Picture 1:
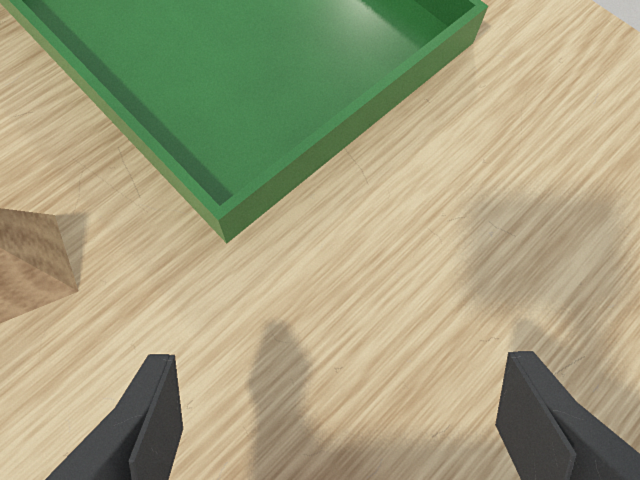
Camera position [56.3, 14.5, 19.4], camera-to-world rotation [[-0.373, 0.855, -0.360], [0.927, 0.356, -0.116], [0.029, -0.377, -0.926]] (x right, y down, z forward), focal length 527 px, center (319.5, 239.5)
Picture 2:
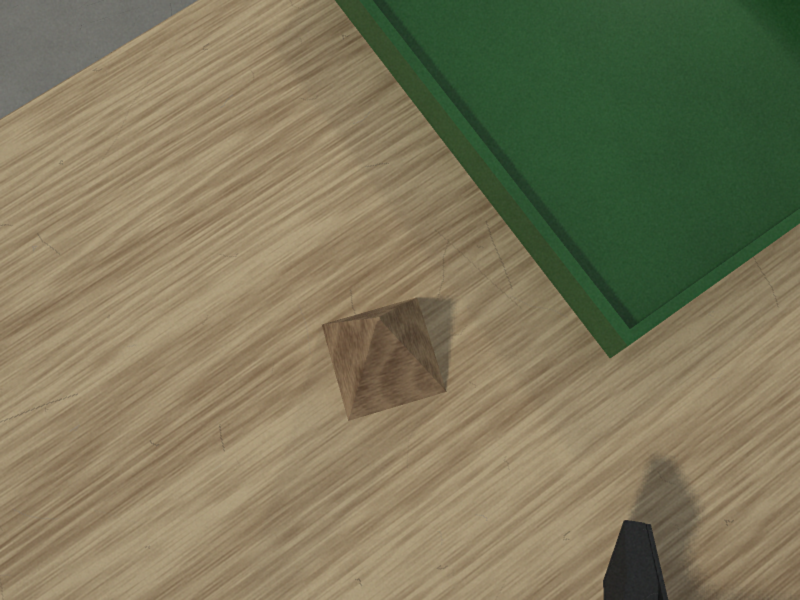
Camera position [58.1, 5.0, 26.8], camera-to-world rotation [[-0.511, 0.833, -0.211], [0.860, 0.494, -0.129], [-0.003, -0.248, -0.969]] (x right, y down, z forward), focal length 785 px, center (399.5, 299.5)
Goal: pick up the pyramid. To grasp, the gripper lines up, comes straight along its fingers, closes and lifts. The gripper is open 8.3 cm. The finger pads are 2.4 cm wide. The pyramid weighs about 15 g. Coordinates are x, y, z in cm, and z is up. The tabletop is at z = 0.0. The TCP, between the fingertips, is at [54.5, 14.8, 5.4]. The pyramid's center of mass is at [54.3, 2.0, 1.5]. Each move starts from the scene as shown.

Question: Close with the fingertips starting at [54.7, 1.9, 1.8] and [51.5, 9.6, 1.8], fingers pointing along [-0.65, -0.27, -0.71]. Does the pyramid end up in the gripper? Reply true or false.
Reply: false

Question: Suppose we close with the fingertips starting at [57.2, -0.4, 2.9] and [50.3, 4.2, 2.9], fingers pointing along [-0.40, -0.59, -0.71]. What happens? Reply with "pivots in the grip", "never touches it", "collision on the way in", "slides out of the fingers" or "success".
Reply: success

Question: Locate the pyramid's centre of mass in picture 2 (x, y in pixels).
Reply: [382, 349]
